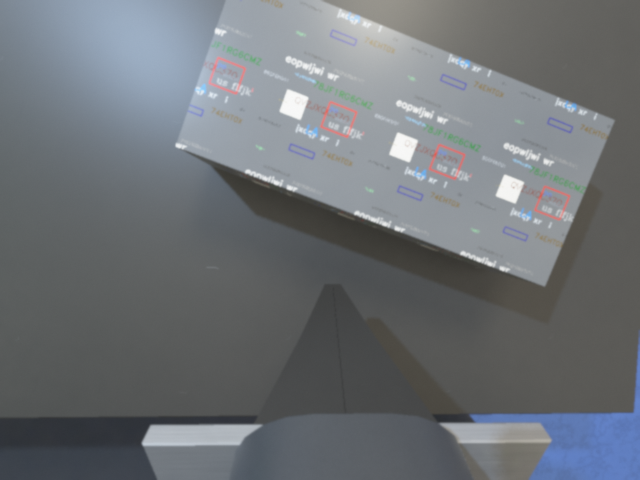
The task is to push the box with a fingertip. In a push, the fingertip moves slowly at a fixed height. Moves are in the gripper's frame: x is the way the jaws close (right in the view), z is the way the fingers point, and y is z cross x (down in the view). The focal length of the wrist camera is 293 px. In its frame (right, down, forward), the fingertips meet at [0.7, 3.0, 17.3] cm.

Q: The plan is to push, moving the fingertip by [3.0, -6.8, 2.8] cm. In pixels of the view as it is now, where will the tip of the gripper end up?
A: [384, 165]

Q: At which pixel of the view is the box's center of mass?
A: [385, 145]

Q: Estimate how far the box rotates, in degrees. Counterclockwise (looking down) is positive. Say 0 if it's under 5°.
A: 0

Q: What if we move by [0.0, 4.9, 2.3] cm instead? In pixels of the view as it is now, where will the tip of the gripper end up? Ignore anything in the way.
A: [328, 327]

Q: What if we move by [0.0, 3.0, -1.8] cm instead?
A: [332, 352]

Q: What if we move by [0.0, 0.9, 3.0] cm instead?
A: [329, 276]

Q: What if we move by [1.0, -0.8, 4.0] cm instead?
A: [343, 248]

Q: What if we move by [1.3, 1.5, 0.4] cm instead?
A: [351, 307]
